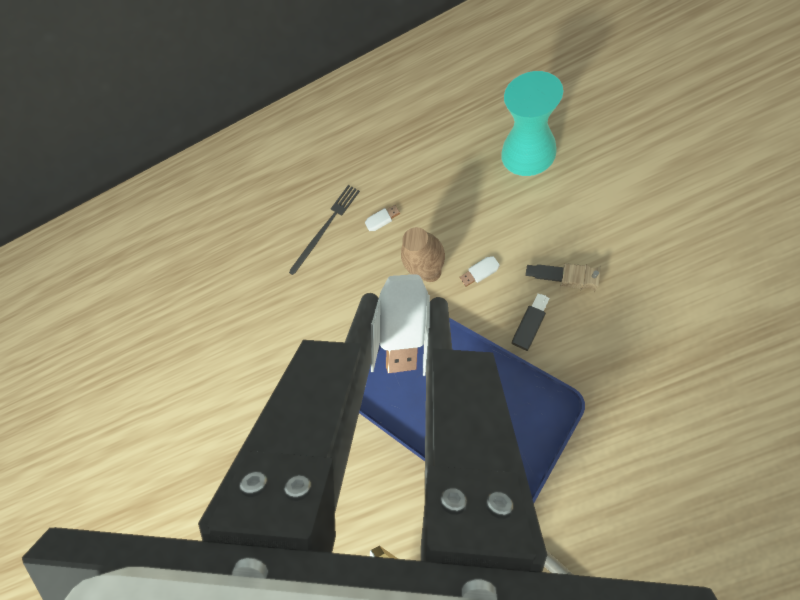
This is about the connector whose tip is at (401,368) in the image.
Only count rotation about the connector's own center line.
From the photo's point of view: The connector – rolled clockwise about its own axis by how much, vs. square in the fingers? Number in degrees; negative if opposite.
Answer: -18.5

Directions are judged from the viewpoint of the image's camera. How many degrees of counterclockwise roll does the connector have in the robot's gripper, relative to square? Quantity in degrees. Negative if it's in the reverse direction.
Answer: 18.5

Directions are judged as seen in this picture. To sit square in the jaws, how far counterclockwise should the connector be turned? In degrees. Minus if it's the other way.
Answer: -18.5
